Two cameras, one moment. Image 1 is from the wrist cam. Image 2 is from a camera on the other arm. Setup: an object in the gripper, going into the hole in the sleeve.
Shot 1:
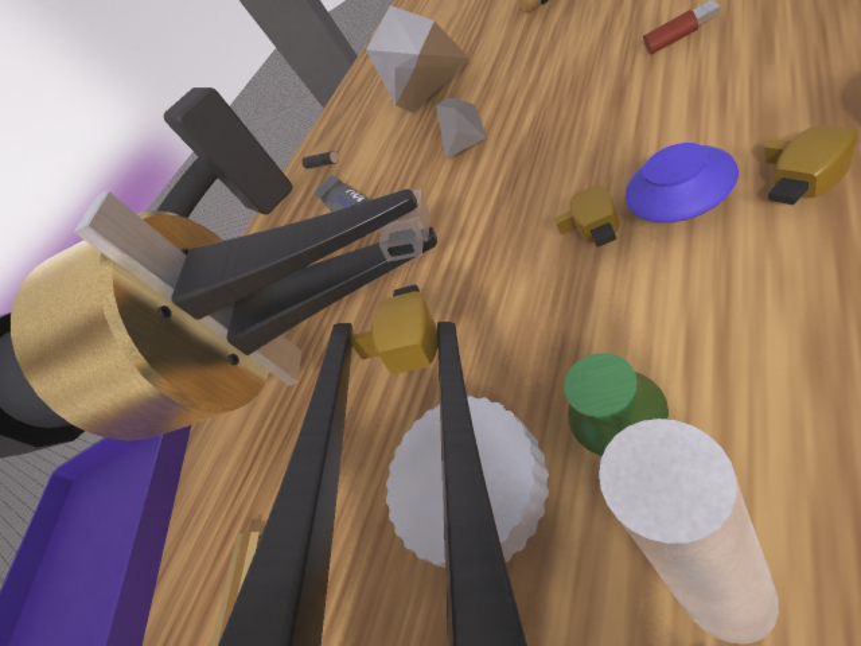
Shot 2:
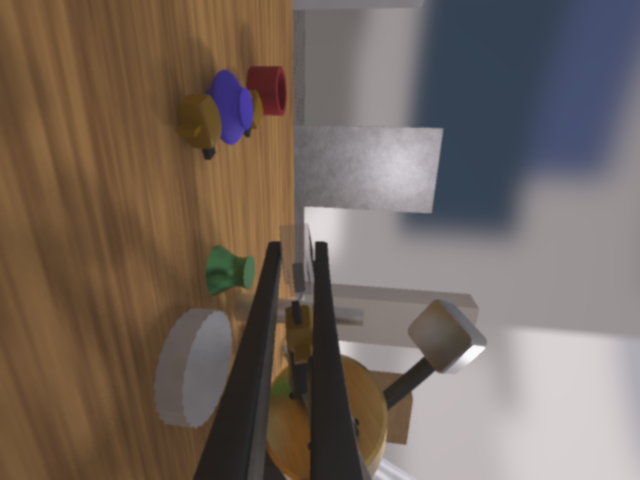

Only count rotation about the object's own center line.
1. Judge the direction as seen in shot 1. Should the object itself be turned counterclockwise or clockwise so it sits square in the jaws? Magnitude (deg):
18° clockwise
